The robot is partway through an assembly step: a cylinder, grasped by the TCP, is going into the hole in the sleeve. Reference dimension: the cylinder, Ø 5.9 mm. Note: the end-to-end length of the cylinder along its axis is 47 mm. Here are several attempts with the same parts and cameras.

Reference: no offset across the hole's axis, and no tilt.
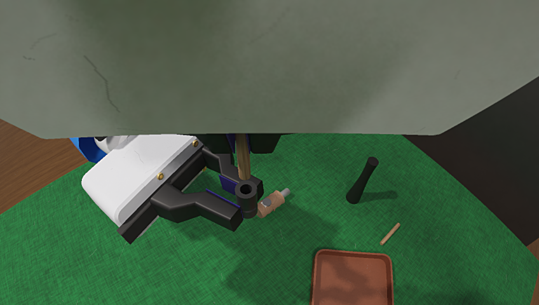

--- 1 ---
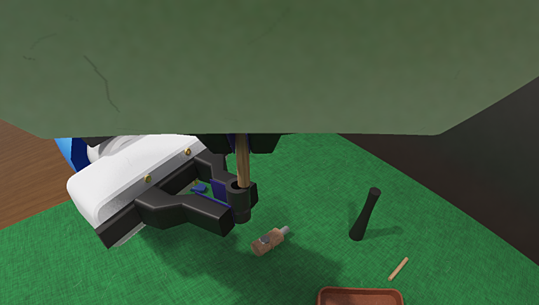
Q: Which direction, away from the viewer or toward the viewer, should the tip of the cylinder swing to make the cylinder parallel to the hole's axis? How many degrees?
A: 0°
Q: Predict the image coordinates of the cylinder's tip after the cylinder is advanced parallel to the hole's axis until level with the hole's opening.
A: (244, 185)
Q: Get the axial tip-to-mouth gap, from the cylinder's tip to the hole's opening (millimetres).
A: 0.5 mm

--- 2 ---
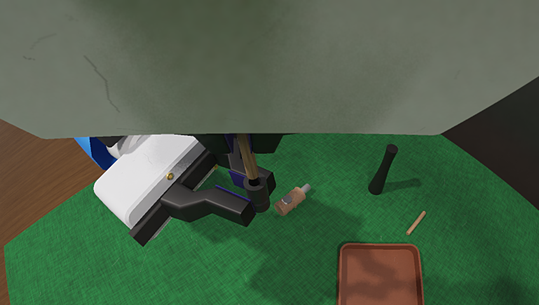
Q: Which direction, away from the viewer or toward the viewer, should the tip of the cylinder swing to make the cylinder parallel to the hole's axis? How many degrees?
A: toward, 1°
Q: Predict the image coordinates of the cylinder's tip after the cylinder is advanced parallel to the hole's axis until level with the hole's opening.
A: (254, 181)
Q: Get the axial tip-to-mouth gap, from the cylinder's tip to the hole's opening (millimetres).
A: 4.9 mm

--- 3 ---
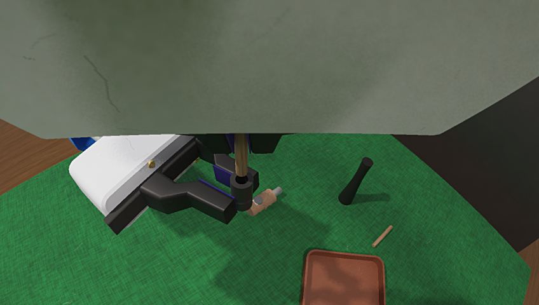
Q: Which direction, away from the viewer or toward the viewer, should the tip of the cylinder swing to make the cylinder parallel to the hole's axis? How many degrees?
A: toward, 6°
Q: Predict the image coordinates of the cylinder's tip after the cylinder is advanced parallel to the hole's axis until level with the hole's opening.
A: (241, 175)
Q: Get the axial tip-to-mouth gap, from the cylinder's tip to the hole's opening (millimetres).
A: 2.6 mm

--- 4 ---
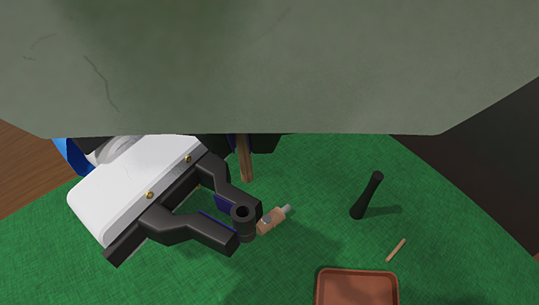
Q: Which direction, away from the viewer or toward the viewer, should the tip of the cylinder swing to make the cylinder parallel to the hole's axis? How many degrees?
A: away, 2°
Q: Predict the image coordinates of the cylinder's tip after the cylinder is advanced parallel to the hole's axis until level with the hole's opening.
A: (247, 185)
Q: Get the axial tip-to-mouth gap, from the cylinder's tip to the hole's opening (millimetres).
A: 5.4 mm

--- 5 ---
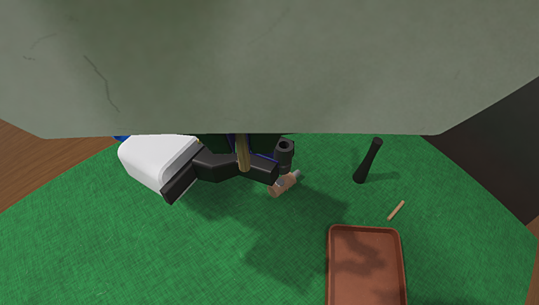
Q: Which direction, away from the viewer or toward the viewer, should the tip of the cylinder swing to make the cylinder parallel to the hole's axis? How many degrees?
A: toward, 12°
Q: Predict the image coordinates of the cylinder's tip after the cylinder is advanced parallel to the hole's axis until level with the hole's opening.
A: (245, 180)
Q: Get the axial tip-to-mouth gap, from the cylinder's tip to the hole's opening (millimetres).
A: 10.6 mm

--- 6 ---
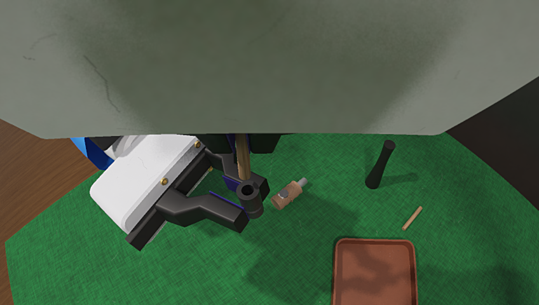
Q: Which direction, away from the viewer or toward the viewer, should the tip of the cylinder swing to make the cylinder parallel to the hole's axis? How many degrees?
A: away, 1°
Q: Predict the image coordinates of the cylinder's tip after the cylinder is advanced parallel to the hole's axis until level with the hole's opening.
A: (247, 184)
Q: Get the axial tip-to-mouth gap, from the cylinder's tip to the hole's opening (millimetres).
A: 7.5 mm

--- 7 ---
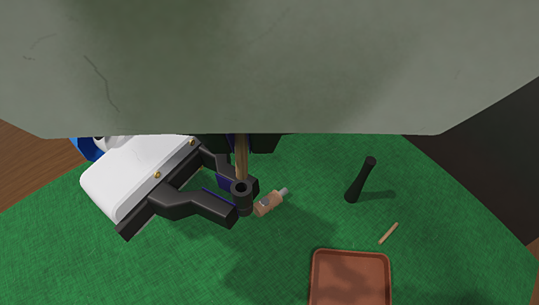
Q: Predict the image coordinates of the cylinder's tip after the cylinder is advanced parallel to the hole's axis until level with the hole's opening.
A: (243, 189)
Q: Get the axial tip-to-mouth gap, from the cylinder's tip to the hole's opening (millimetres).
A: 11.8 mm
